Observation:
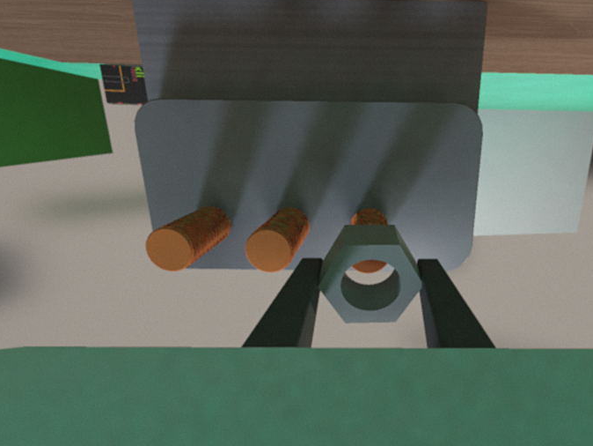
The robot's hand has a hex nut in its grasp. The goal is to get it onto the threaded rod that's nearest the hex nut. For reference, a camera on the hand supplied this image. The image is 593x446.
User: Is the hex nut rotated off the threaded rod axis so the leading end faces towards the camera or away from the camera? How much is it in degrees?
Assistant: 9° towards
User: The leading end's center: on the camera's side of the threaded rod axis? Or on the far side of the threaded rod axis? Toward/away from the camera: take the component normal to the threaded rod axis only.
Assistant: far side
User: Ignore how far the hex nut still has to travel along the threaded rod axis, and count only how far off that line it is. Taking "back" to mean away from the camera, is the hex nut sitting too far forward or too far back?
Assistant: too far back
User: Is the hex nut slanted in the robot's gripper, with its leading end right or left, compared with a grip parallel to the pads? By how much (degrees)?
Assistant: 3° left
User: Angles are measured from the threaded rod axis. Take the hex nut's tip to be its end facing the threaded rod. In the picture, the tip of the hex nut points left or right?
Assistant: left
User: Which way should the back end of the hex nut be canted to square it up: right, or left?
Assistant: It should be canted left.
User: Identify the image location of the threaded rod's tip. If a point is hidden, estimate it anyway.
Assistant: [367, 252]
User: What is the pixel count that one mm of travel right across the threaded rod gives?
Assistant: 3.0
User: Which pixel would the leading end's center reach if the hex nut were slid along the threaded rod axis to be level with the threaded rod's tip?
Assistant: [369, 255]
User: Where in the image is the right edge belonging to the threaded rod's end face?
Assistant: [389, 253]
